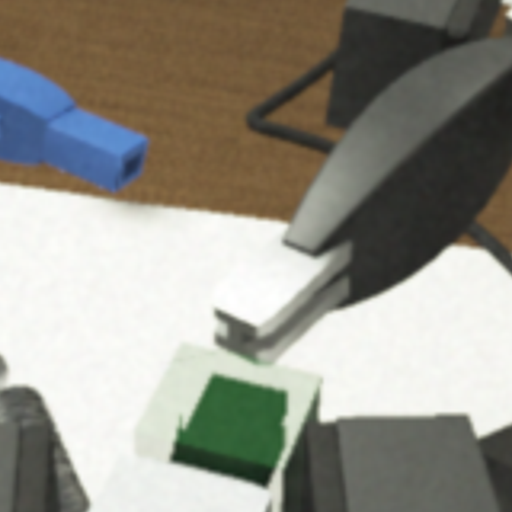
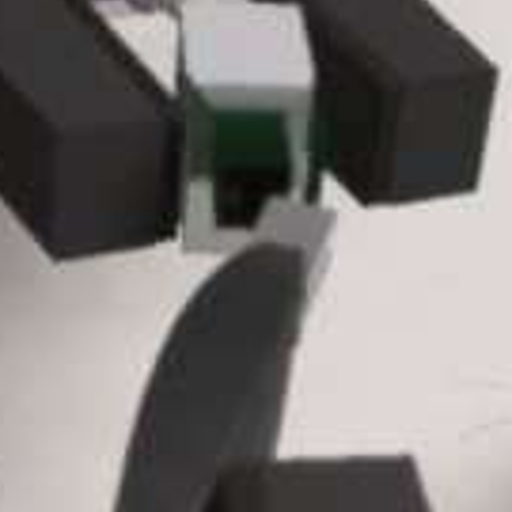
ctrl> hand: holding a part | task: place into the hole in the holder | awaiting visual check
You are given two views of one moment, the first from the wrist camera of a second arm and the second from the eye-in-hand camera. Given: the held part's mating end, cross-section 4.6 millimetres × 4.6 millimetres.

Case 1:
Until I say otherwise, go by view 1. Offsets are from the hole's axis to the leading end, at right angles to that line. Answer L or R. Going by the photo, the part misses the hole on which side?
L
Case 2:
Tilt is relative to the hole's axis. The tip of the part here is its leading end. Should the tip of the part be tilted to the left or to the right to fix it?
The tip should be tilted to the right.
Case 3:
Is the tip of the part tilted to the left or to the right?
The tip is tilted to the left.
